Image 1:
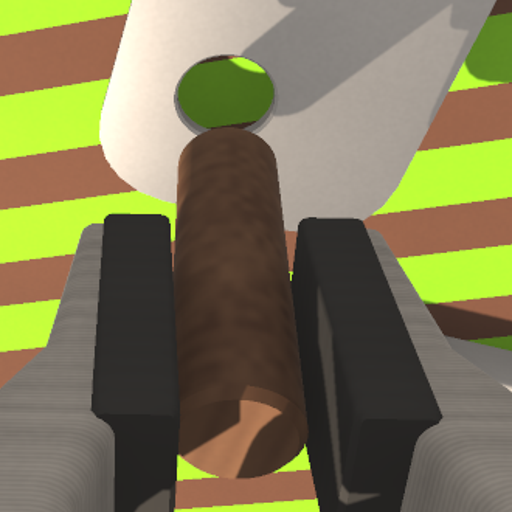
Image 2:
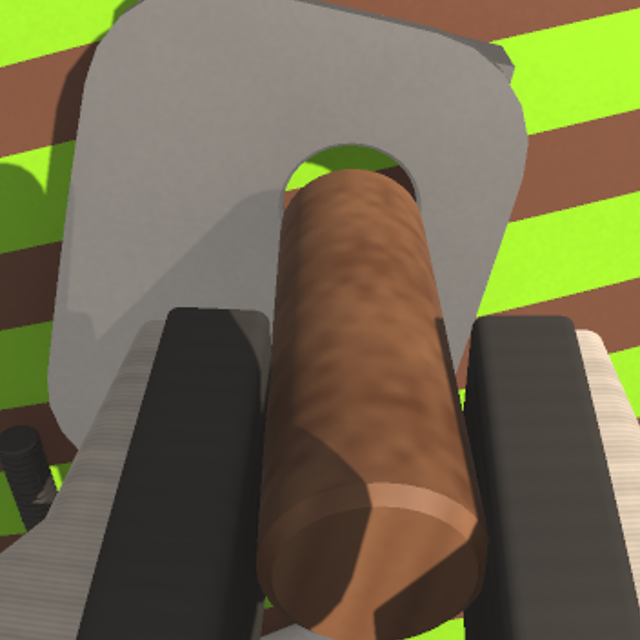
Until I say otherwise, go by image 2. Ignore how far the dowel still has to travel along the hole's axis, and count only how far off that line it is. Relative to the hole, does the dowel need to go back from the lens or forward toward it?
Back from the lens, 3.0 mm.
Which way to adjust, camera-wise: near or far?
Far.
